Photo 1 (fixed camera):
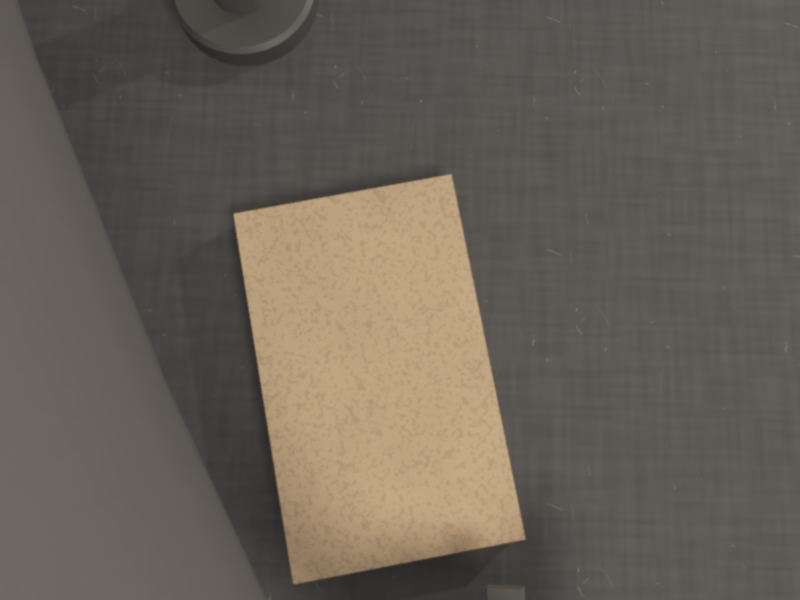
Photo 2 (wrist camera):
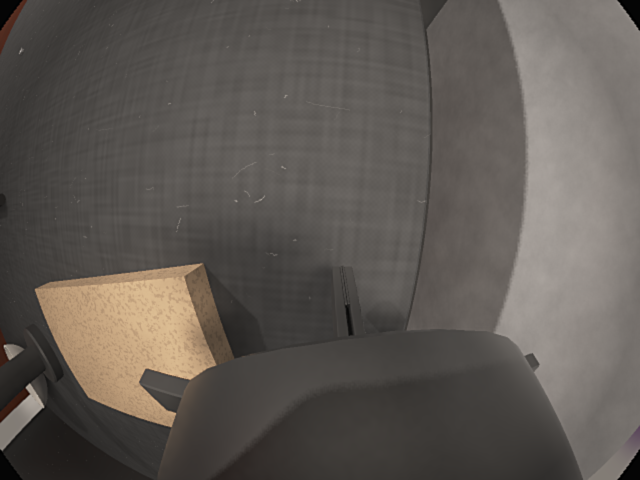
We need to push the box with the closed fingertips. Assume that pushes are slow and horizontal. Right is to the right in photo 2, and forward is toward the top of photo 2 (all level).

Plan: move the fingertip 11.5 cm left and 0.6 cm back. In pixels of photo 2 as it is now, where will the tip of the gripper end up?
(133, 281)

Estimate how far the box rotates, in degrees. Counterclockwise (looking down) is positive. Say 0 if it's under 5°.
11
